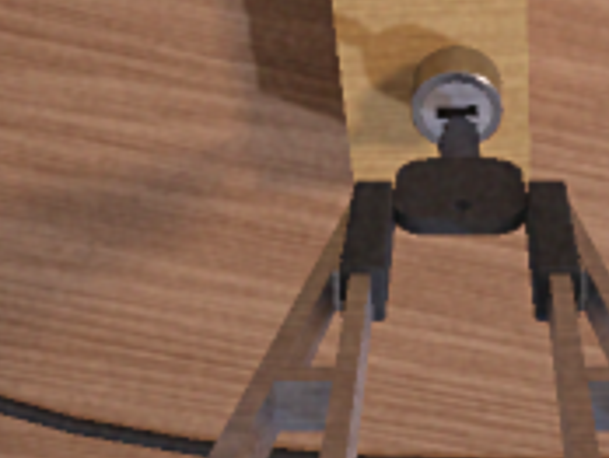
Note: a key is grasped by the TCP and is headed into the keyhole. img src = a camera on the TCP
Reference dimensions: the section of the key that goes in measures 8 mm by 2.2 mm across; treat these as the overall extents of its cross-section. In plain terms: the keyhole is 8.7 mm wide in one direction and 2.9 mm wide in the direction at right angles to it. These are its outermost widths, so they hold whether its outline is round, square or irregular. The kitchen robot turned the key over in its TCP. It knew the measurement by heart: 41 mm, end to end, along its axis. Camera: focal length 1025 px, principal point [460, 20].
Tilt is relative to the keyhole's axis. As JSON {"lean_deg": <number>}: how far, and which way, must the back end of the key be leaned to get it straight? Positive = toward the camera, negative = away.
{"lean_deg": -10}
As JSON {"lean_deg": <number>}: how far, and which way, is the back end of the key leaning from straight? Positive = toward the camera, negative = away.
{"lean_deg": 10}
